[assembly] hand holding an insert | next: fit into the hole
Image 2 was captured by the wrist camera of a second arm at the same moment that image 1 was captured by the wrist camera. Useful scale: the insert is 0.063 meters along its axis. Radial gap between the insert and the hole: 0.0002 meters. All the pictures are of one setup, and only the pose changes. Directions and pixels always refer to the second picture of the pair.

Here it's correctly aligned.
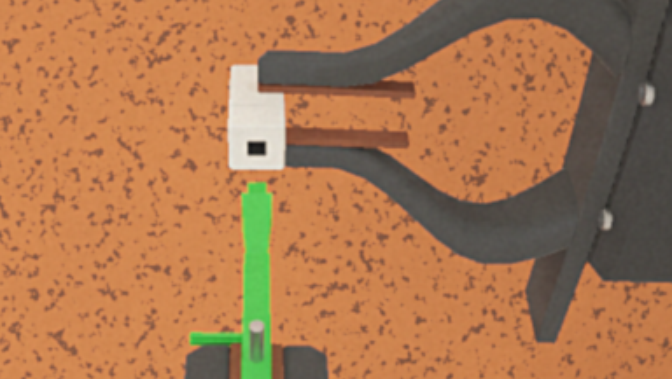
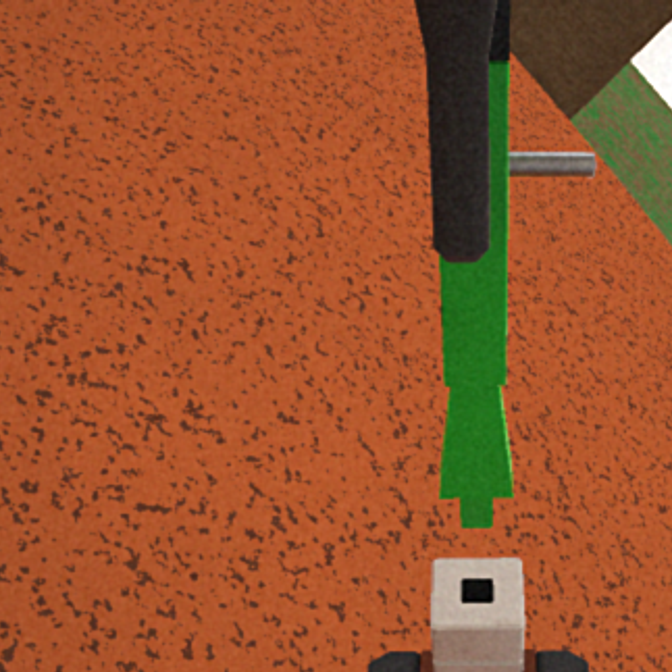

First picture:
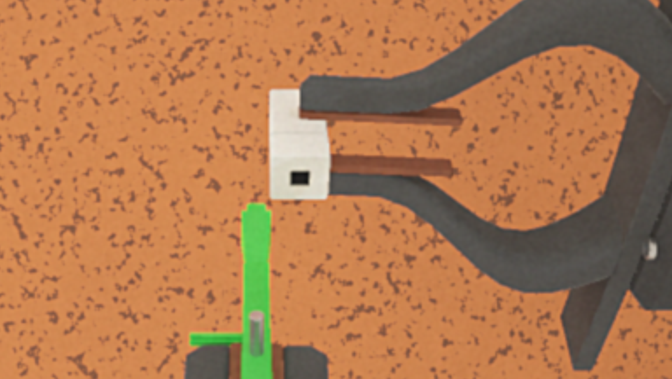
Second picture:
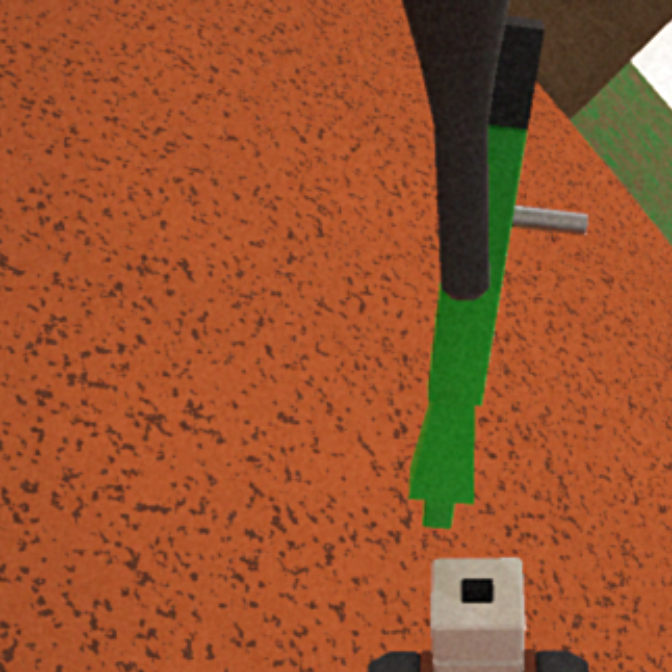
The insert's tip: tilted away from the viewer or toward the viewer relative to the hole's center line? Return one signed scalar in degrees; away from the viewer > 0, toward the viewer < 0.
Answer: 0
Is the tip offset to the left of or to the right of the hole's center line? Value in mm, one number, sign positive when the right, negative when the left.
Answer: -4.7
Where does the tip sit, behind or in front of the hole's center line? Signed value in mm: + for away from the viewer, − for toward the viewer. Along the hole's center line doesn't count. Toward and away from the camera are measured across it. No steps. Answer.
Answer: +8.6
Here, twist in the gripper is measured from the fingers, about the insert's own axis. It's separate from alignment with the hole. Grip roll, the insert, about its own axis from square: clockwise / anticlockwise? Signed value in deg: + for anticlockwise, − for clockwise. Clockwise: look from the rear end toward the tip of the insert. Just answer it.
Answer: 0
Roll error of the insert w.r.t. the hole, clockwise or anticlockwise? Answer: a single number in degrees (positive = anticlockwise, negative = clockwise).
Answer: 0
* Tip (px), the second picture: [437, 518]
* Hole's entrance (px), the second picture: [477, 590]
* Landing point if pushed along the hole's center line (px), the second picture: [438, 540]

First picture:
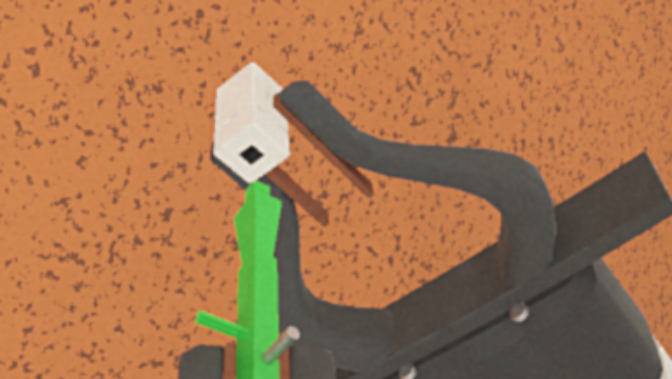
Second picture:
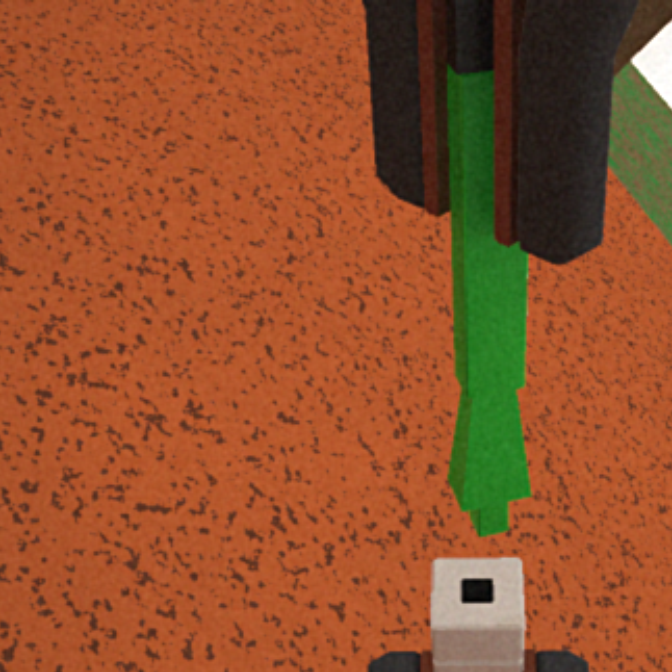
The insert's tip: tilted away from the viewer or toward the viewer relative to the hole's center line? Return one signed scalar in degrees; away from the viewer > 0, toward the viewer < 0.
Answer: -1
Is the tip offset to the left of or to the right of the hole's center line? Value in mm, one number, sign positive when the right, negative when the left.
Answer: +1.4
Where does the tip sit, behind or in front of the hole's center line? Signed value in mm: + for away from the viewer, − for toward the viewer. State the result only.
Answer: 0.0
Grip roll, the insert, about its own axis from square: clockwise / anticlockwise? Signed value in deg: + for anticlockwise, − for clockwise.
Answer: -31
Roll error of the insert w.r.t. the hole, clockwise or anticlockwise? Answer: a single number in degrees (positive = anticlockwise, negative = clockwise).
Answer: +17
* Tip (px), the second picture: [488, 524]
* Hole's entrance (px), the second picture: [477, 590]
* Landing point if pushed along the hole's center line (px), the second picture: [488, 591]

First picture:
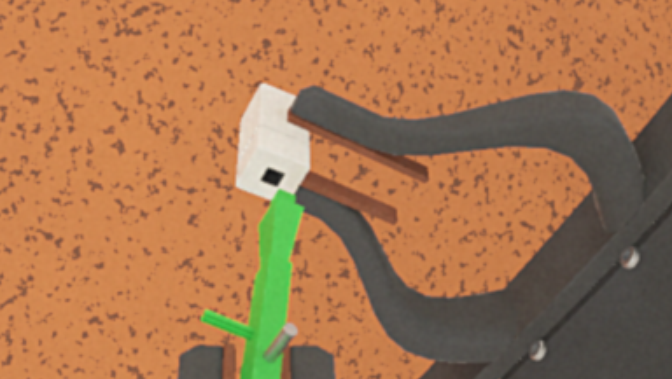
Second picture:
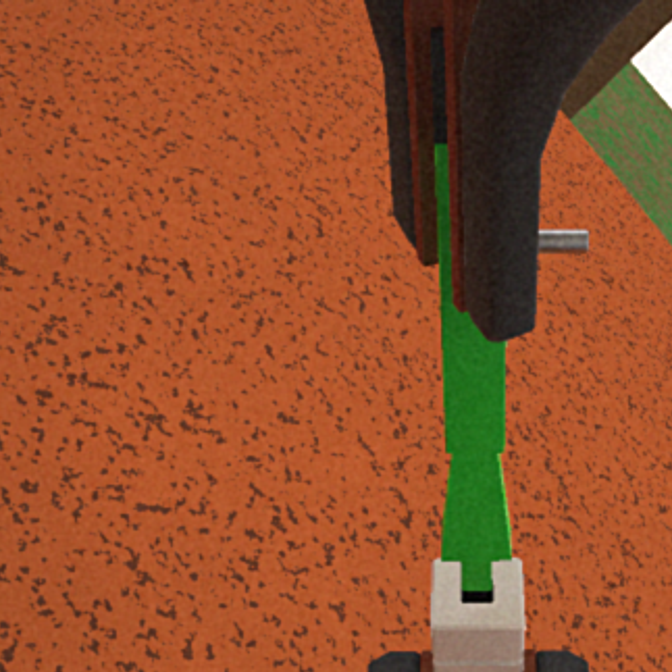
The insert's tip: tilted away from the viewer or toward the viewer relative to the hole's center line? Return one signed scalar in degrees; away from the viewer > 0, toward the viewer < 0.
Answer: -4
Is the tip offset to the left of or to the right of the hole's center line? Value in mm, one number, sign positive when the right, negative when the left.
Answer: -0.1
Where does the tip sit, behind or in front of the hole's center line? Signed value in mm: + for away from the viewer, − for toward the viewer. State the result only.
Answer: -2.4
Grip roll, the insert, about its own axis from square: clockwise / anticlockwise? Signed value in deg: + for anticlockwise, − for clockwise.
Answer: -25
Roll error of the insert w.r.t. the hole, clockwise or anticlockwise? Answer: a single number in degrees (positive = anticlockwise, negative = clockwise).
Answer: 0
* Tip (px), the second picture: [476, 580]
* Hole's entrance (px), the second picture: [477, 590]
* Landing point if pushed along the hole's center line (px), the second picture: [476, 606]

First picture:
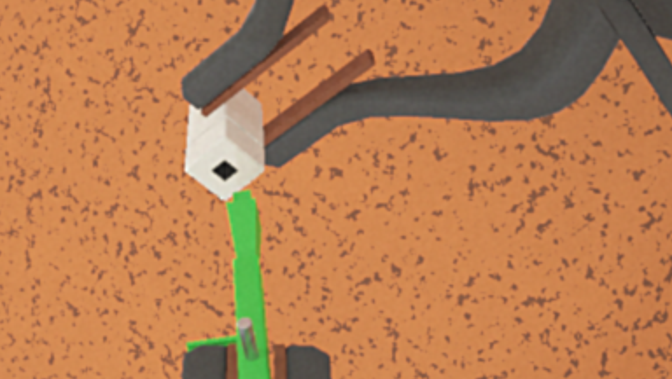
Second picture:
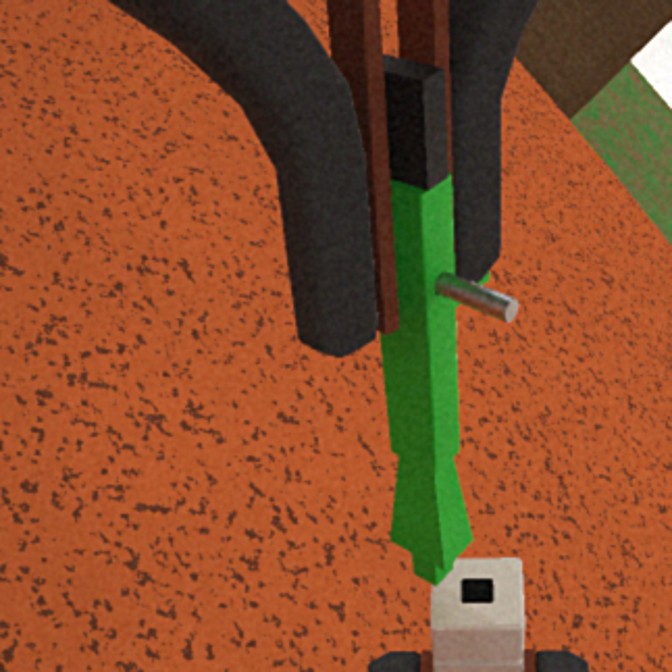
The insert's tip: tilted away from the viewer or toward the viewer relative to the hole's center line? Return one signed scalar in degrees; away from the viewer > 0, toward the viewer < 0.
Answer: +3
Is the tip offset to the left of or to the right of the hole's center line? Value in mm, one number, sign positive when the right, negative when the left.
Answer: -5.2
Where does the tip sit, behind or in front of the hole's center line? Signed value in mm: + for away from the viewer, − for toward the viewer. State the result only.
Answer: +0.5
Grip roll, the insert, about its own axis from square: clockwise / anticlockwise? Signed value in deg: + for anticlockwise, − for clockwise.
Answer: +9
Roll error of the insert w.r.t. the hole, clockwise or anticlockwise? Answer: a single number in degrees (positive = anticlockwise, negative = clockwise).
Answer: -35
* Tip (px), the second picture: [433, 571]
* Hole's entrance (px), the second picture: [477, 590]
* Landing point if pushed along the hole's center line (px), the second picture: [434, 589]

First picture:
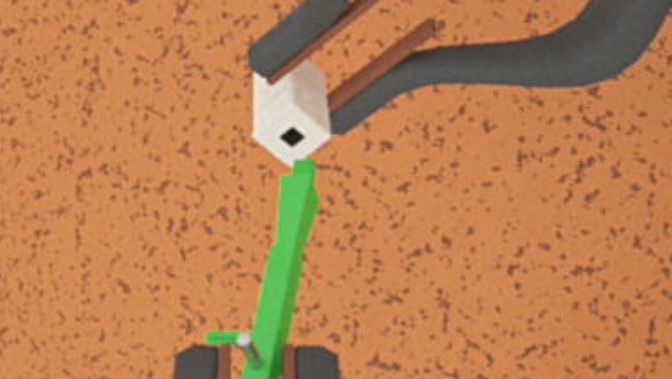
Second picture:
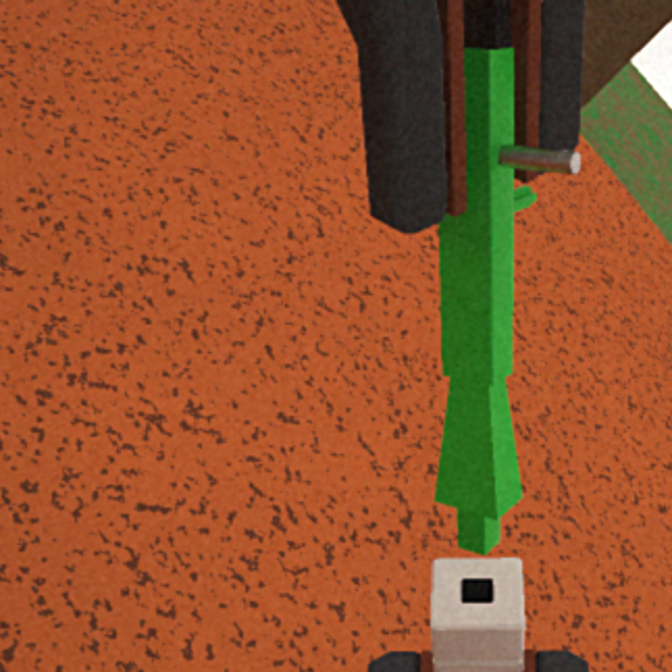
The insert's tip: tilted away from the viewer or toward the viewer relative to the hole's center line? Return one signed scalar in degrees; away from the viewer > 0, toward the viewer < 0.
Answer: -15
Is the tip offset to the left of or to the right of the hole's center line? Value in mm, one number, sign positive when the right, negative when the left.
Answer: +0.2
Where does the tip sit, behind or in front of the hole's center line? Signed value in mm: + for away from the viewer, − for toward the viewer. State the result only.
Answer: -3.0
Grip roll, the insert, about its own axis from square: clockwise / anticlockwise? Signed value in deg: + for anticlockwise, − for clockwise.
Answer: +15
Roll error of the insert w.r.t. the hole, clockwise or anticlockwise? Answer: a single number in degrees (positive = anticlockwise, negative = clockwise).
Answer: -31
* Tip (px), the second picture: [478, 544]
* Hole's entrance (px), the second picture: [477, 590]
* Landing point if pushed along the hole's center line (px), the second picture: [479, 610]
